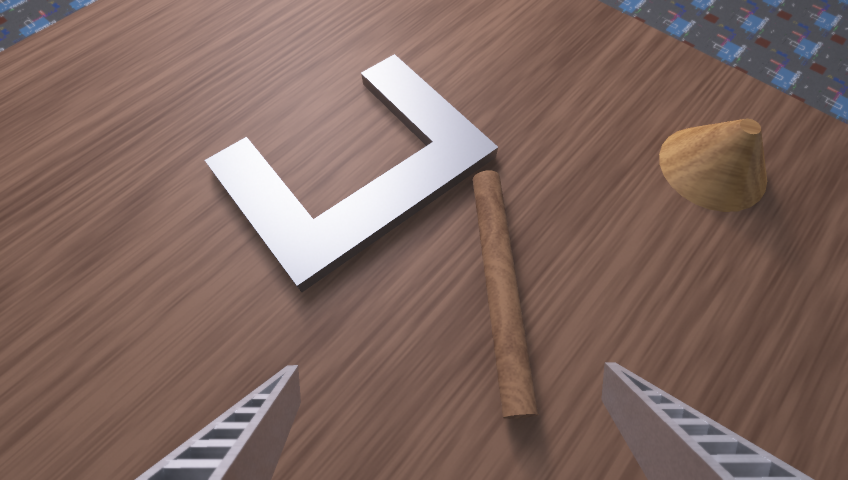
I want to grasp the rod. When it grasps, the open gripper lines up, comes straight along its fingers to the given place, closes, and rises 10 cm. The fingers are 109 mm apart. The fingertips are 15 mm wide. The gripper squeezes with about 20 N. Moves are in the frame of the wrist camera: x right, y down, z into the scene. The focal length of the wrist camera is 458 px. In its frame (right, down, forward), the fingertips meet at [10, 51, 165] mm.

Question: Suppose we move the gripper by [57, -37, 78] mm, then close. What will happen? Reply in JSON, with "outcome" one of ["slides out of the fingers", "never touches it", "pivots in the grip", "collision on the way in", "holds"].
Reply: {"outcome": "holds"}
